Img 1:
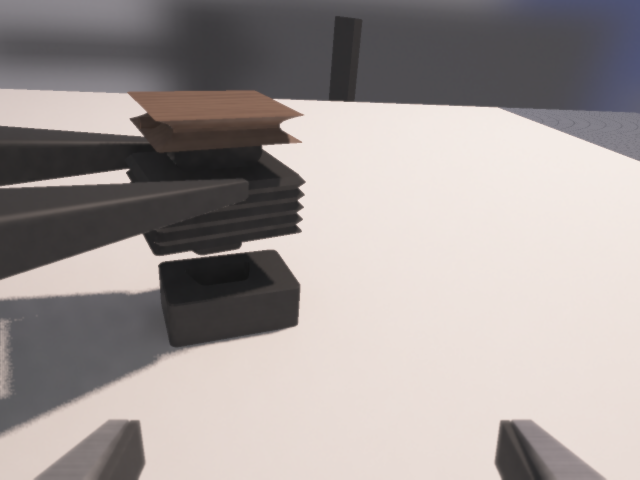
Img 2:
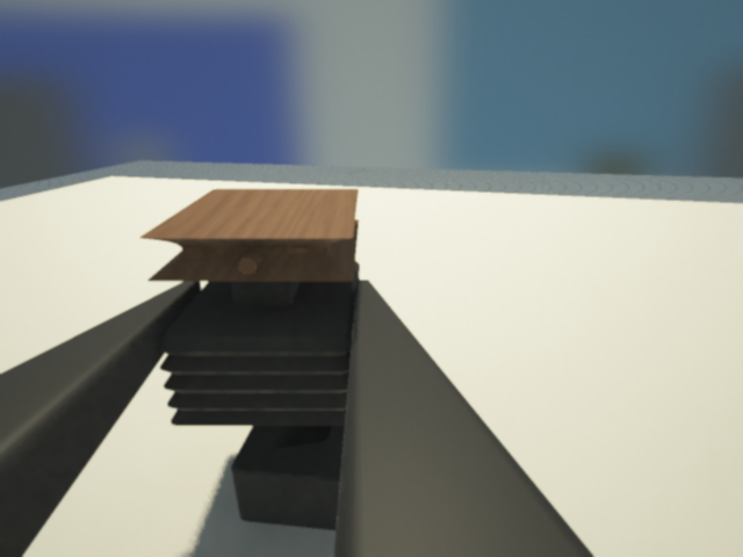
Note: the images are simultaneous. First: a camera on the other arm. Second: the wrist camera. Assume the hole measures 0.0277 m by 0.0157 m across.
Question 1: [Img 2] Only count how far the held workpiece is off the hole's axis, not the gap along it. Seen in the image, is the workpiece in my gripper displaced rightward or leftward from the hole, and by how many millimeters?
Leftward, 6.7 mm

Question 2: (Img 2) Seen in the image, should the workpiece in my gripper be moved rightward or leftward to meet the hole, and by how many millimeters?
Rightward, 6.7 mm

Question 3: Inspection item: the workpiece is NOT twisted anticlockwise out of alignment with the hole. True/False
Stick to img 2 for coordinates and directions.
False

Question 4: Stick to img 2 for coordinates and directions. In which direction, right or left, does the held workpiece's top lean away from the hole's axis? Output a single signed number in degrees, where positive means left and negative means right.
-1.5

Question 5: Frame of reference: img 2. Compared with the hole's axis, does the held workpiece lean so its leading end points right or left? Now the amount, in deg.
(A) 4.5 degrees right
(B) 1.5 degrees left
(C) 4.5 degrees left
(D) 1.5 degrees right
B
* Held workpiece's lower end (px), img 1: (214, 244)
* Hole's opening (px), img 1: (221, 273)
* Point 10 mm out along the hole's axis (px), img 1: (220, 252)
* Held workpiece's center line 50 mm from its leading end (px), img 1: (213, 124)
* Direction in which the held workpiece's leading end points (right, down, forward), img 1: [-0.09, 0.89, 0.44]
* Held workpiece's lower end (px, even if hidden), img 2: (285, 392)
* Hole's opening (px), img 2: (309, 418)
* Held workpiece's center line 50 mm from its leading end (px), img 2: (272, 237)
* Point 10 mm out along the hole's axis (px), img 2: (307, 392)
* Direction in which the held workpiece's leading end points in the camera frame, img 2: [0.00, 0.92, 0.38]
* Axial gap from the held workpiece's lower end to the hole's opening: 10.3 mm
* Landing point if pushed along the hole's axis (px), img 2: (288, 419)
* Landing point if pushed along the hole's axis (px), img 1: (215, 266)
